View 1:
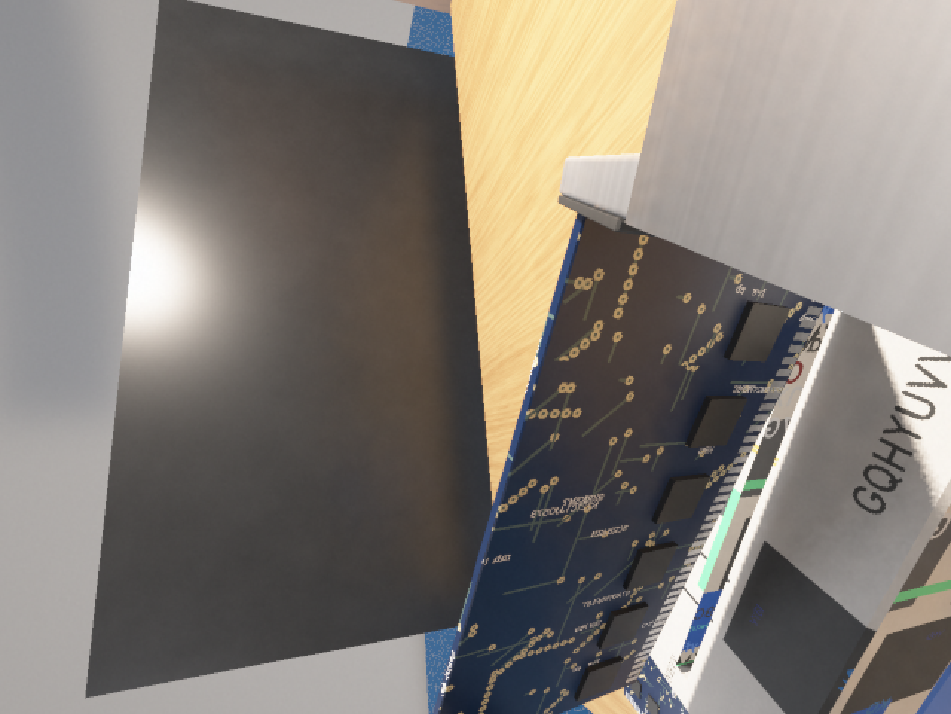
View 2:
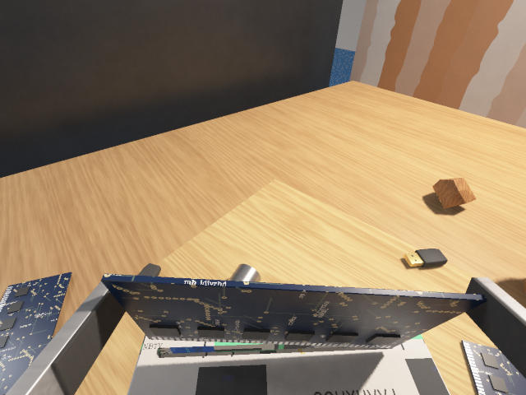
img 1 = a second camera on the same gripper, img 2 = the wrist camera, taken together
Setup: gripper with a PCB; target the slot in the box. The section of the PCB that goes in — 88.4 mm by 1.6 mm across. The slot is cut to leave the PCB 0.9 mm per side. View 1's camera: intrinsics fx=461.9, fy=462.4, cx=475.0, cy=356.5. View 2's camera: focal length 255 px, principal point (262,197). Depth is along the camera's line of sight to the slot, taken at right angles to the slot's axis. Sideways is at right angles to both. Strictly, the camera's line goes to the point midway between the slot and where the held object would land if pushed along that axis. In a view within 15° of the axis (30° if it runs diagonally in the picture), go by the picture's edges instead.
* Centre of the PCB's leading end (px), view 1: (716,511)
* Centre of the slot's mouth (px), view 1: (747,503)
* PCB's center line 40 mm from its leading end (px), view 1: (531,546)
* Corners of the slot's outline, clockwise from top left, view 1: (831,257), (854,261), (687,679), (676,663)
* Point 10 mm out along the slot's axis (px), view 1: (704,508)
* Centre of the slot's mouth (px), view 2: (275,348)
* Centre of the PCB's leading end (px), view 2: (274,341)
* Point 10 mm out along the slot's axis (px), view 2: (276,337)
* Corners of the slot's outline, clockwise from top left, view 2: (158,347), (388,339), (391,348), (156,358)
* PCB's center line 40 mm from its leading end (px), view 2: (298,300)
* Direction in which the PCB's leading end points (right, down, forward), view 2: [-0.11, 0.67, 0.73]
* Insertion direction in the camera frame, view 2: [-0.01, 0.77, 0.64]
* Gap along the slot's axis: 7.3 mm
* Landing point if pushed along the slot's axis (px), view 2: (274,349)
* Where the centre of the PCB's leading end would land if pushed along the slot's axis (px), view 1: (748,507)
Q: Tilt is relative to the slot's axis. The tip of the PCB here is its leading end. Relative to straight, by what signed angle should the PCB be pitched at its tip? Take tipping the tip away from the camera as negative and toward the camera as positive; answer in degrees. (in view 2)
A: +7°
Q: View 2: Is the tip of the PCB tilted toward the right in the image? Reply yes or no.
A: no
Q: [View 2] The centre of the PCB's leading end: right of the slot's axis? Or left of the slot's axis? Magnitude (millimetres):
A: Left, 0.5 mm
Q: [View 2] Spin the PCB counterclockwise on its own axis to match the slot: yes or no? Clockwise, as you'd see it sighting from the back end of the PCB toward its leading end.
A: Yes
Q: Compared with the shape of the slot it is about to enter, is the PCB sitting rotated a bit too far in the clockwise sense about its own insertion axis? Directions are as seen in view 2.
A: Yes
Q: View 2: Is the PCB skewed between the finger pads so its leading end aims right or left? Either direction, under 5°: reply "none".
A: Left
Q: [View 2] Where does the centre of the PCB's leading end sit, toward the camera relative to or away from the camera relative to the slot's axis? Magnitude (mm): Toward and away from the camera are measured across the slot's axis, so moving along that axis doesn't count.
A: Toward, 0.5 mm
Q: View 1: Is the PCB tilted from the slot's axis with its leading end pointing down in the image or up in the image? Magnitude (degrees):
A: Up, 2°
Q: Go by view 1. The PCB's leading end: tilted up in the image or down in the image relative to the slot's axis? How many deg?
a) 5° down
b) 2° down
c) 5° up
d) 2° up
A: d
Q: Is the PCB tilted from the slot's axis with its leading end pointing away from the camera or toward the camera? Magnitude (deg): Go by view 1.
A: Away, 10°
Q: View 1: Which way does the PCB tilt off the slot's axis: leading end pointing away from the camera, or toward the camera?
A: Away
